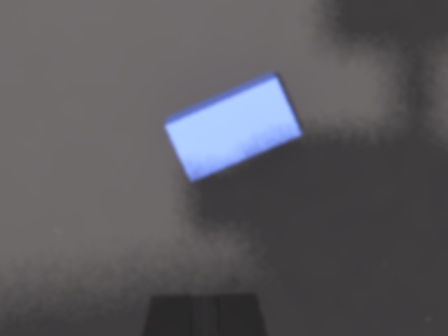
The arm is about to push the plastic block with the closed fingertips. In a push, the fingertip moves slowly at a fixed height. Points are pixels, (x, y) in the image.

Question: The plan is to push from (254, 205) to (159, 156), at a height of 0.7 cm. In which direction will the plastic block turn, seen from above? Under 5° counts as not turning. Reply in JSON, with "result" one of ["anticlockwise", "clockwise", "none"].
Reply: {"result": "clockwise"}
